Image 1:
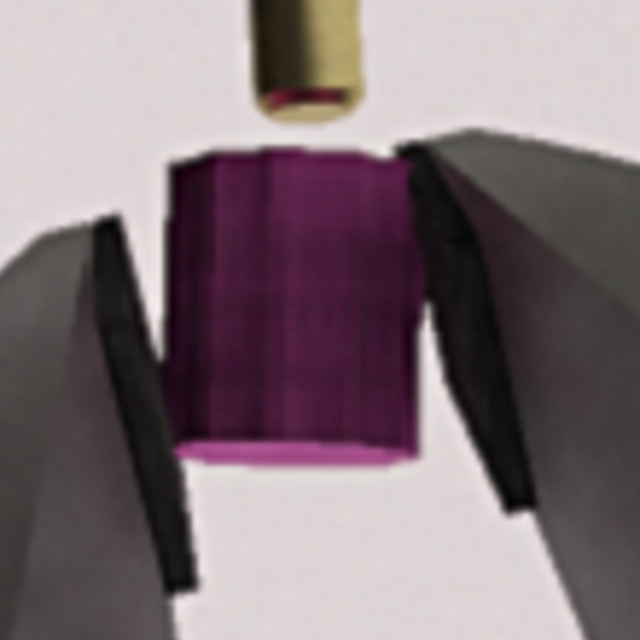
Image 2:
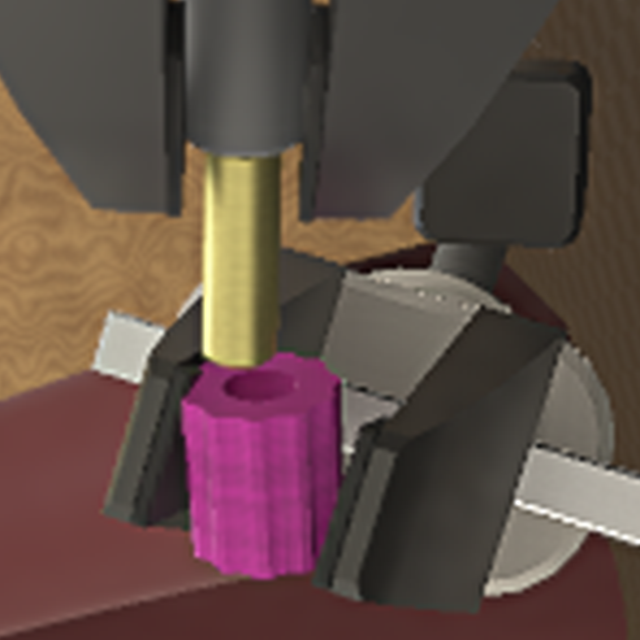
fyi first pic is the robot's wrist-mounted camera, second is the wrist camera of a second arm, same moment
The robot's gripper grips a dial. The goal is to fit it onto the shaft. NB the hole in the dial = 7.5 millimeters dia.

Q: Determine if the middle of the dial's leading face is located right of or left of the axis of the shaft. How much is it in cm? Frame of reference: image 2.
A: 0.20 cm right
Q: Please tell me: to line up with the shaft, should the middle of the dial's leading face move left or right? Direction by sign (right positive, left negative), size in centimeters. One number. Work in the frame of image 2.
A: -0.20
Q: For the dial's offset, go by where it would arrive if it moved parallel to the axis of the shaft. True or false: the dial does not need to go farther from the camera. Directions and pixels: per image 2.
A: True
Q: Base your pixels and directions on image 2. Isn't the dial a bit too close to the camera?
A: No
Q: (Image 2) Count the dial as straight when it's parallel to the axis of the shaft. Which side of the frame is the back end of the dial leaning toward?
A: Right
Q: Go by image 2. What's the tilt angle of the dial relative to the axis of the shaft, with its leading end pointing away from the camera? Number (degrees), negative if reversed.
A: 2
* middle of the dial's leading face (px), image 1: (293, 172)
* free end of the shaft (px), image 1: (310, 115)
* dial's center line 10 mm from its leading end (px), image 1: (290, 332)
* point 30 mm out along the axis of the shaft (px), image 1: (340, 588)
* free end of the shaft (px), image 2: (240, 357)
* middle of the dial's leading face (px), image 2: (259, 385)
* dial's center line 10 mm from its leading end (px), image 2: (265, 473)
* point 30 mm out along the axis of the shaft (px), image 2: (235, 612)
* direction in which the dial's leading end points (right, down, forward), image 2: [-0.09, -0.90, -0.43]
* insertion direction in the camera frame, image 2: [-0.02, -0.89, -0.46]
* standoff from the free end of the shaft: 0.44 cm
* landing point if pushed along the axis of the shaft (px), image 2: (260, 346)
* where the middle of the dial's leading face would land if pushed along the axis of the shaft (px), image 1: (289, 104)
